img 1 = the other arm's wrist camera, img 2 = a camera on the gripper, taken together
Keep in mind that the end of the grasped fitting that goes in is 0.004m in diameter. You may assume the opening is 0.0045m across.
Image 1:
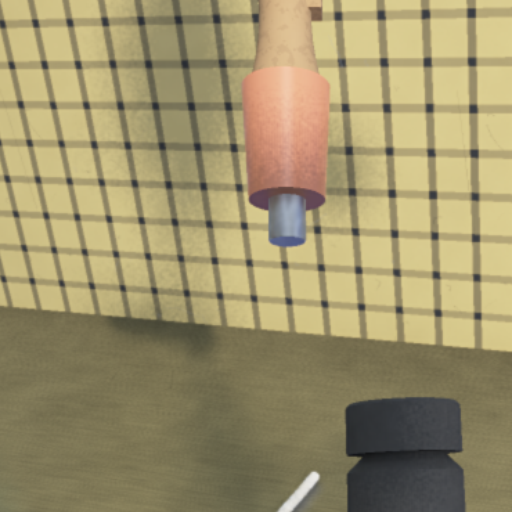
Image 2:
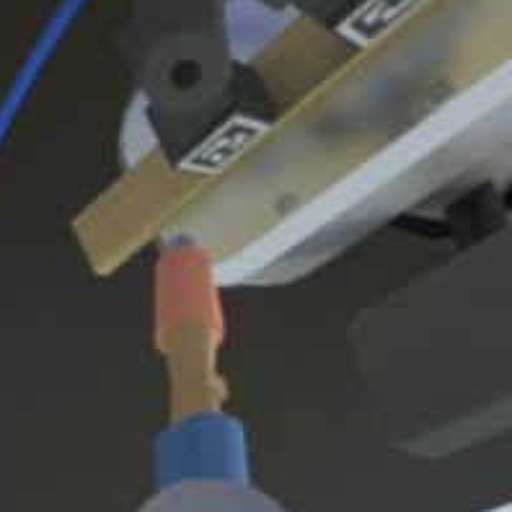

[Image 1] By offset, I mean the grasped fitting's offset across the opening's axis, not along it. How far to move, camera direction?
10.0 mm away from the camera.
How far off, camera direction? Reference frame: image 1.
10.0 mm too close to the camera.
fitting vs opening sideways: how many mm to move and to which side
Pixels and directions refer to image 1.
12.1 mm, right
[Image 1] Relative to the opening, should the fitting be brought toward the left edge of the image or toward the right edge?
It should be brought toward the right edge.
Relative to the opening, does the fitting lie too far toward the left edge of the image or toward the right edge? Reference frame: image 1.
It lies too far toward the left edge.
